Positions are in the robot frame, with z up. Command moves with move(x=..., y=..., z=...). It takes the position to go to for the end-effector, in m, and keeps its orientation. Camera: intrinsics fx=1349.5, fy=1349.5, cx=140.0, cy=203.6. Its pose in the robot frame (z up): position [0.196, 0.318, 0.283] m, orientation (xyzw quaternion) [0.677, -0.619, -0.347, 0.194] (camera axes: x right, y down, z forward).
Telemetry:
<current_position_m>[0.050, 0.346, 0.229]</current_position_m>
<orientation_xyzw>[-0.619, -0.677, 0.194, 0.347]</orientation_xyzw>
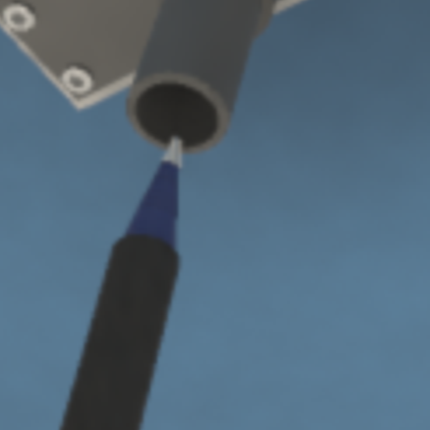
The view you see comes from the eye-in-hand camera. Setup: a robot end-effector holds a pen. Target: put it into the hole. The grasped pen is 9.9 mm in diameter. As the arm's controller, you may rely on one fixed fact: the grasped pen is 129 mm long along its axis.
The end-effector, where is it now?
[0.050, 0.346, 0.229]

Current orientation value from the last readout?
[-0.619, -0.677, 0.194, 0.347]

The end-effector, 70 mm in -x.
move(x=-0.020, y=0.346, z=0.229)
